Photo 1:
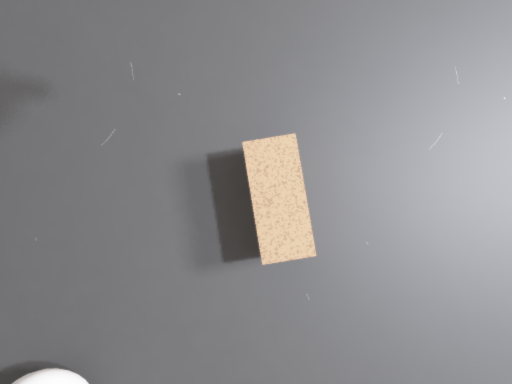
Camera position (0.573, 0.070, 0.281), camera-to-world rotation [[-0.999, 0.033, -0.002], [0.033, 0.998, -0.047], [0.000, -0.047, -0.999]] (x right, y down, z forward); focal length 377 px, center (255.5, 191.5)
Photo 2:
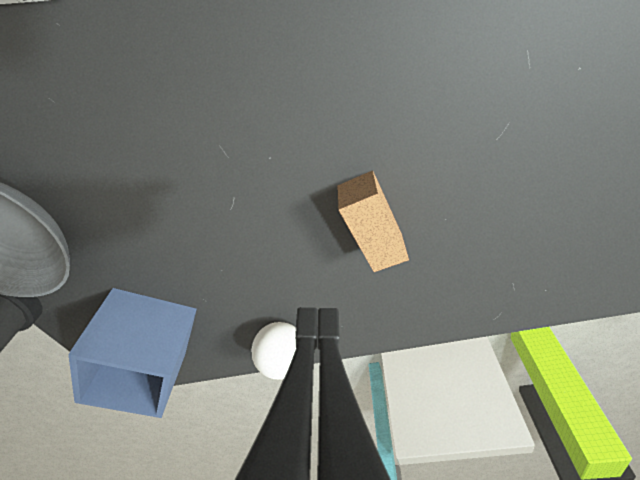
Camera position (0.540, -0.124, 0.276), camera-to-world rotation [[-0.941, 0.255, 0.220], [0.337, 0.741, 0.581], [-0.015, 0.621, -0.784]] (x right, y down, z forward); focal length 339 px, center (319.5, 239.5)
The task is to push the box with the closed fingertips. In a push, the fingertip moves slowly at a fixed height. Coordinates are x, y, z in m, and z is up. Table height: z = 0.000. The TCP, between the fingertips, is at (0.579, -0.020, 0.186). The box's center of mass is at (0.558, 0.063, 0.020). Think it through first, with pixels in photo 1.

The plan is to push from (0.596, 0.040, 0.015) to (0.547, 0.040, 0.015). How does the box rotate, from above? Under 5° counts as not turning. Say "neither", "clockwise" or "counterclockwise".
Center of mass: (277, 199)
Path: (222, 169) to (291, 167)
Looking along the push, its line passes 0.023 m left of the center of mass.
Pushing on the left turns it clockwise.
Answer: clockwise
